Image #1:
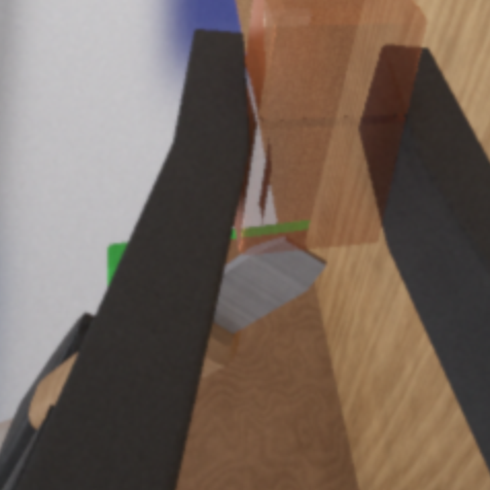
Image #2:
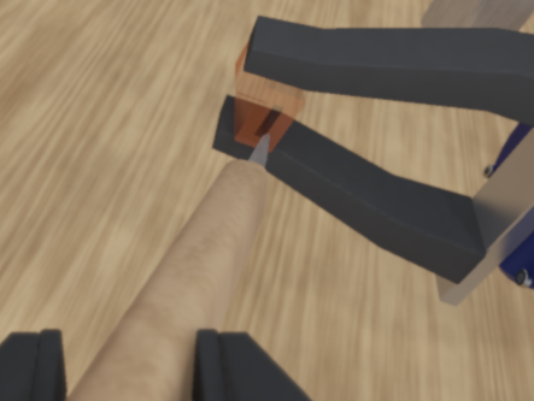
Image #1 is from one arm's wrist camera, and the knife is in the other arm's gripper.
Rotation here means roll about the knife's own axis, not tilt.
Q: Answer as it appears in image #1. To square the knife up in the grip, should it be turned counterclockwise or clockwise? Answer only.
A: Clockwise
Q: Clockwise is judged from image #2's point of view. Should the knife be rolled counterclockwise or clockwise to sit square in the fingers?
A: Counterclockwise
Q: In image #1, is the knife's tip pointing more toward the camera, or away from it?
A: Toward
